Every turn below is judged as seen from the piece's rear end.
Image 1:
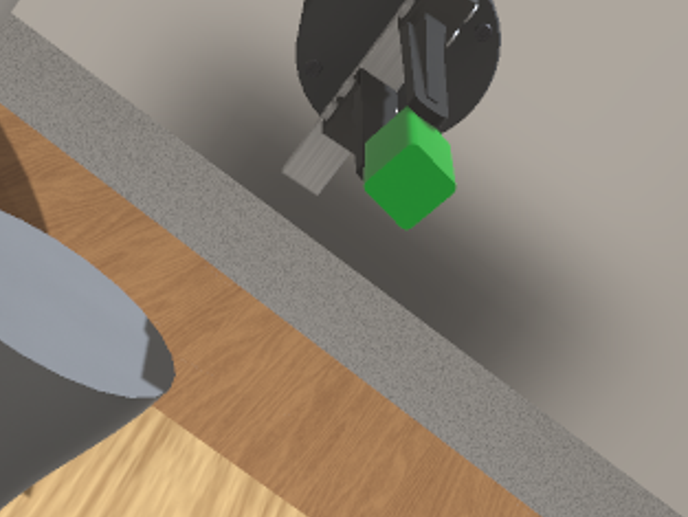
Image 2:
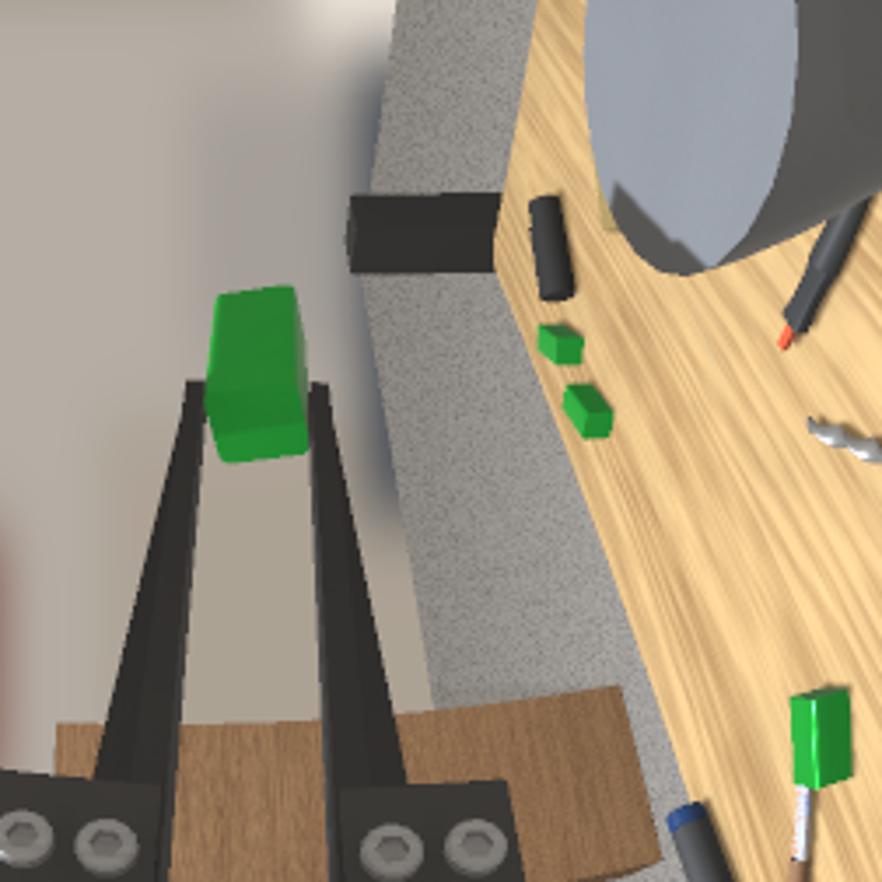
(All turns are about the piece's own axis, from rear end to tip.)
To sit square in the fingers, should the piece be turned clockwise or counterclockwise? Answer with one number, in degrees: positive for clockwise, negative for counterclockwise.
12

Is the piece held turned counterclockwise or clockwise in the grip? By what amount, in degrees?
12 deg counterclockwise

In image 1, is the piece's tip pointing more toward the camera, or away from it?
Toward
